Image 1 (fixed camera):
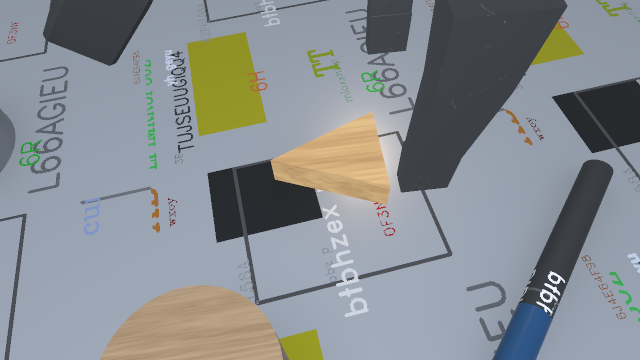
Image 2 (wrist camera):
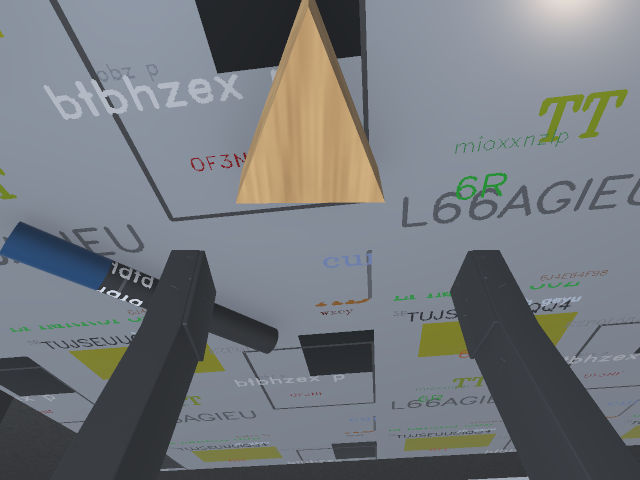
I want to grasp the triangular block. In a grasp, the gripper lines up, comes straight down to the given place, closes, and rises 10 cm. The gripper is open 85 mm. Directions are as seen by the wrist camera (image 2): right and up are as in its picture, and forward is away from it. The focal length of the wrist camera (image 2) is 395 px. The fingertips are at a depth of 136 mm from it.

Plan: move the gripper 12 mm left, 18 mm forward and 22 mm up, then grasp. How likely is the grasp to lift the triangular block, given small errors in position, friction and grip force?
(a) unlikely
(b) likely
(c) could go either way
c

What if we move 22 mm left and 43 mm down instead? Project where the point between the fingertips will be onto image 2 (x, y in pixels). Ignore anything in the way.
(270, 398)

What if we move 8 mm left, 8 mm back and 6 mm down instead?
(313, 292)

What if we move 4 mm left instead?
(322, 272)
